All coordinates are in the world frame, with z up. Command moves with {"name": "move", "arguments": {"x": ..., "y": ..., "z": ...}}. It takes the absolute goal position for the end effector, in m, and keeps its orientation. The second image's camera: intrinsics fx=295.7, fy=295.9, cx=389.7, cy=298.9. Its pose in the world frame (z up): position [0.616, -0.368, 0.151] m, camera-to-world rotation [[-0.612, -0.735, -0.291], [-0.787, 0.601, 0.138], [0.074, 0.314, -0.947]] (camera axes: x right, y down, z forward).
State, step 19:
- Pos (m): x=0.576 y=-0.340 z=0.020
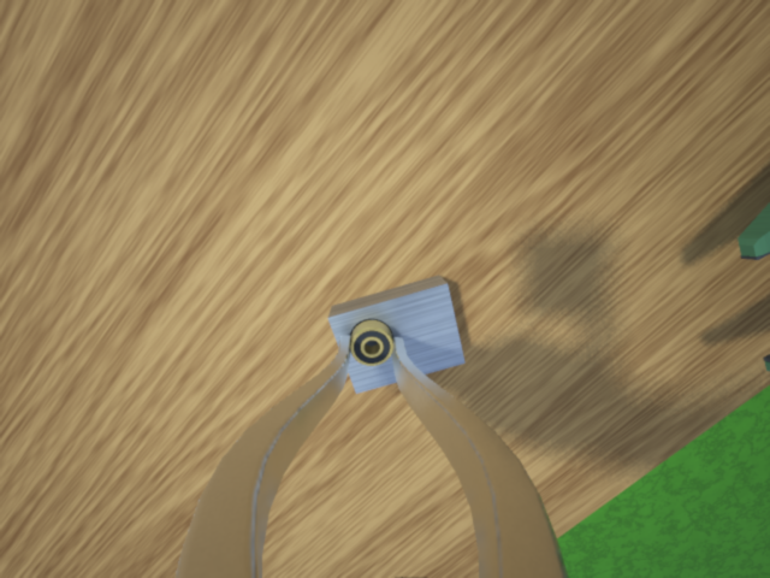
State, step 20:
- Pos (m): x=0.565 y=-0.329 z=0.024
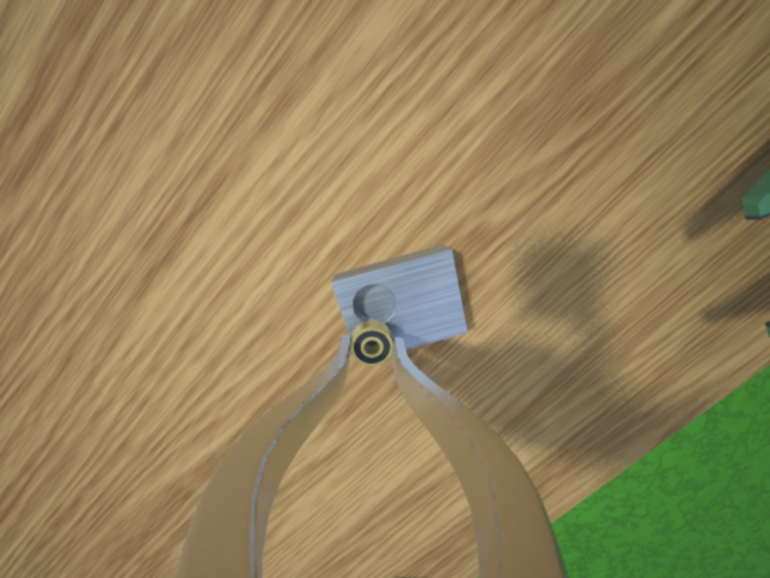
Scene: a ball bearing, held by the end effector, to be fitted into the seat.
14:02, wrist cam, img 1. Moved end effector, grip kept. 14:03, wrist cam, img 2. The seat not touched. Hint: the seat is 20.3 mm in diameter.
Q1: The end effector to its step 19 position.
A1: {"name": "move", "arguments": {"x": 0.576, "y": -0.340, "z": 0.020}}
